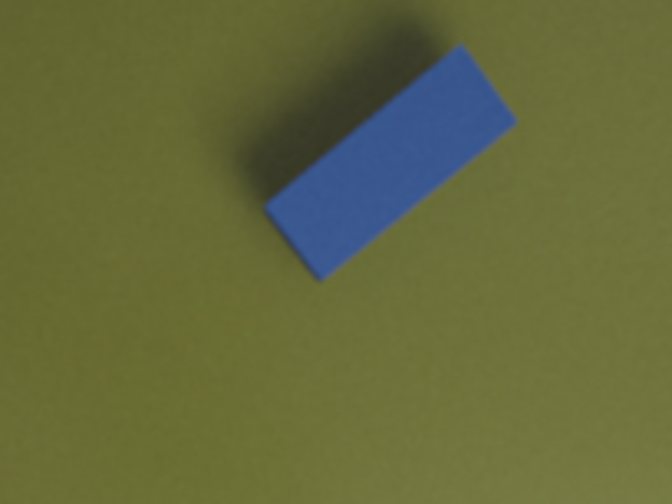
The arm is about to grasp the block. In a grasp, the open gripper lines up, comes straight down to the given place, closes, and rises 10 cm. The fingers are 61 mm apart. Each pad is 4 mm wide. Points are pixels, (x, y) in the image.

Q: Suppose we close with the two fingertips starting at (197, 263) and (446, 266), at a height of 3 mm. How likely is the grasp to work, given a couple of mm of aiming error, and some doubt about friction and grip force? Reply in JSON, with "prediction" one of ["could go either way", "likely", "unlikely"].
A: {"prediction": "unlikely"}
